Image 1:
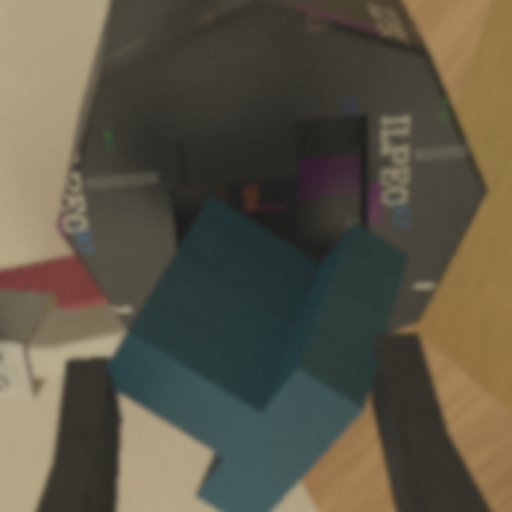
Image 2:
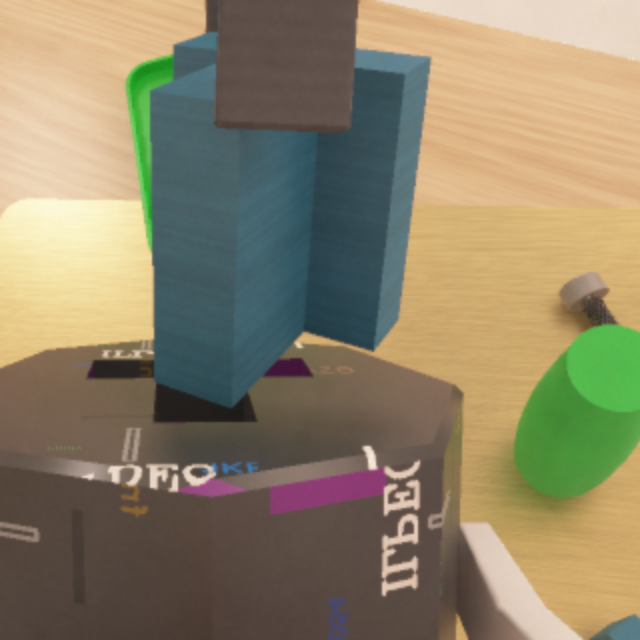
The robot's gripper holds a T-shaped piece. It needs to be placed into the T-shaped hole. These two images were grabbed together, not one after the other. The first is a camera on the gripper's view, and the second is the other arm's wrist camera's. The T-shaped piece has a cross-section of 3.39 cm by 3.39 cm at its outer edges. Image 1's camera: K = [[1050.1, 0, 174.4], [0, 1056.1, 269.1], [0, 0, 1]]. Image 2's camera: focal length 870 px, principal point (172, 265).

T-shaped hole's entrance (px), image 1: (270, 212)
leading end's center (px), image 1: (276, 268)
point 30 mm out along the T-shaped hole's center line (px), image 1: (284, 307)
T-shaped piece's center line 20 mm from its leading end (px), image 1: (245, 334)
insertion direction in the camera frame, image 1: [0.00, -0.54, 0.84]
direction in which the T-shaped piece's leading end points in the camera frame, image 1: [0.33, -0.54, 0.78]
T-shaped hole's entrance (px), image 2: (201, 386)
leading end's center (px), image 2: (250, 338)
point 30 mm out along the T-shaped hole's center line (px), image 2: (199, 184)
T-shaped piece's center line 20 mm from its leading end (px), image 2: (255, 214)
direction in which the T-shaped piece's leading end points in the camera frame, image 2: [0.00, 0.90, 0.44]
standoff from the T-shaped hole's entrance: 7.1 mm
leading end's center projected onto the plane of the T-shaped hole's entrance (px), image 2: (250, 385)
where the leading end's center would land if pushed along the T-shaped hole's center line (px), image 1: (273, 247)
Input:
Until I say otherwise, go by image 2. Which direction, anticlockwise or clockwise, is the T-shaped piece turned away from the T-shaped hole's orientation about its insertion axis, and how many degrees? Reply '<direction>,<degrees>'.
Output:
clockwise,32
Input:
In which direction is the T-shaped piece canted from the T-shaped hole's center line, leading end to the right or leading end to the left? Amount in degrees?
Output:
left, 1 degree
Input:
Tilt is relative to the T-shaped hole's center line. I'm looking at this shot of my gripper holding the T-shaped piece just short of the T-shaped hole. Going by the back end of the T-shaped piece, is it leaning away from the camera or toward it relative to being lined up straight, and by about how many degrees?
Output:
Toward the camera, 19°
